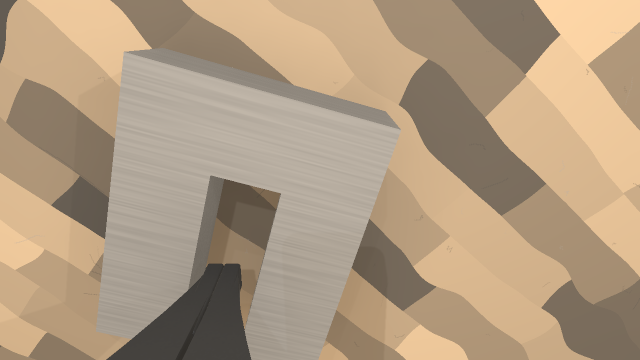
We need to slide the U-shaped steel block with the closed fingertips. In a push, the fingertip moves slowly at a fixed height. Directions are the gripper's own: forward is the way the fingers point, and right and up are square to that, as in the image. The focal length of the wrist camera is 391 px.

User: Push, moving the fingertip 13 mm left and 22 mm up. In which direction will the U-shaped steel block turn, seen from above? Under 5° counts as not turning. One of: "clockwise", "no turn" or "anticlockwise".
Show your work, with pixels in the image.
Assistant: The push goes from [225, 274] to [178, 213].
In the image, it goes mostly up.
The center of mass is at [243, 212]. Projected to the push's height, it's at [239, 221].
The push's line passes left of the center of mass.
Pushing up, left of the center of mass, turns it clockwise.
Answer: clockwise
